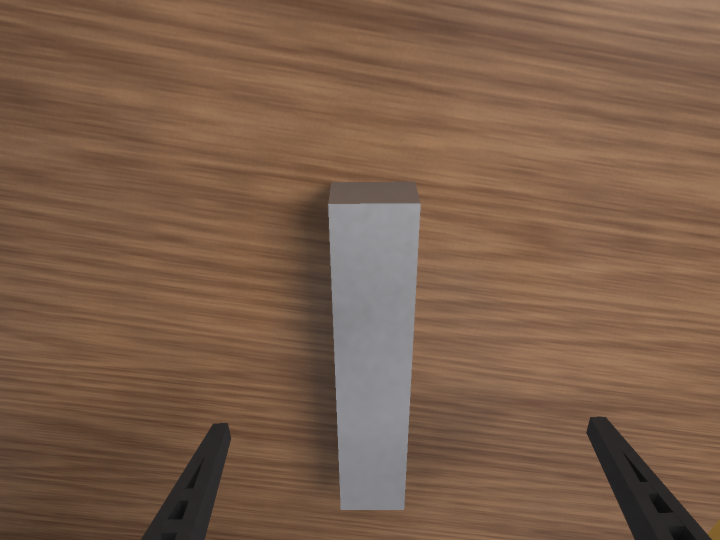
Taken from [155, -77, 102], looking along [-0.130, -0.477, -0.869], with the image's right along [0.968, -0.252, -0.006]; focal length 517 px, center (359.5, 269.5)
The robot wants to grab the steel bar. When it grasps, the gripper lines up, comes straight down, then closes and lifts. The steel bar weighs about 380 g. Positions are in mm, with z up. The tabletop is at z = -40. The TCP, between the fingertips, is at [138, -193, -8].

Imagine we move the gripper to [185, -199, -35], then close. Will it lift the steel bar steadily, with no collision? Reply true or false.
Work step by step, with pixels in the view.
Open fingertips: [382, 357] and [701, 351]
Their height above the table: 5 mm
Way in: a finger hits the steel bar at [369, 372].
Answer: false
